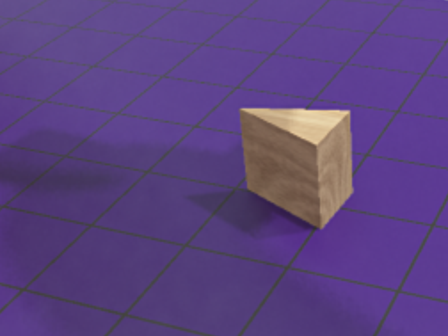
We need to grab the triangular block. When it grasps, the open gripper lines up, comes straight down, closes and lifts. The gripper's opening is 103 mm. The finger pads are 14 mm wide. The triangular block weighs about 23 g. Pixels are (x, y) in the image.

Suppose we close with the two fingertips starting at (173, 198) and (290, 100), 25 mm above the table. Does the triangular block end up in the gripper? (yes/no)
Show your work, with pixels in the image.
Way in: clear.
The fingers overlap it by 20 mm from their tips.
Width at the pads: 2 mm
Once gripped, the pads press on it about 20° from head-on.
Weight: about 23 g
Center of mass: (304, 163), 31 mm horizontally from the middle of where it's gripped
The pads can hold that.
Answer: yes
